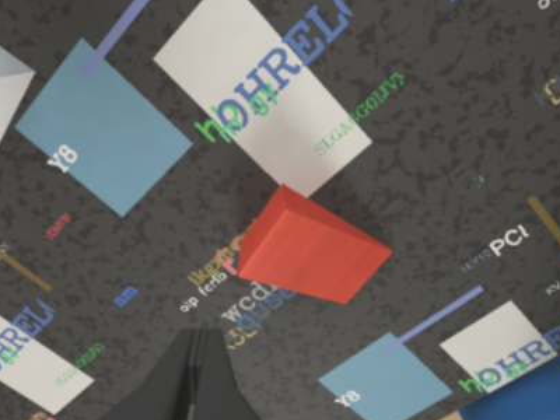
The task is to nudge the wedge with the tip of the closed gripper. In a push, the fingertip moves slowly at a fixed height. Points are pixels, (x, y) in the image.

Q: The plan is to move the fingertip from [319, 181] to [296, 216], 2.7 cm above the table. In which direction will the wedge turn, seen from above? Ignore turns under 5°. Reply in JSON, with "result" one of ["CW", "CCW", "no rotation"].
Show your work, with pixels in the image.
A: In the image, it goes mostly down.
The center of mass is at [302, 247]. Projected to the push's height, it's at [305, 262].
The push's line passes left of the center of mass.
Pushing down, left of the center of mass, turns it counterclockwise.
Answer: {"result": "CCW"}
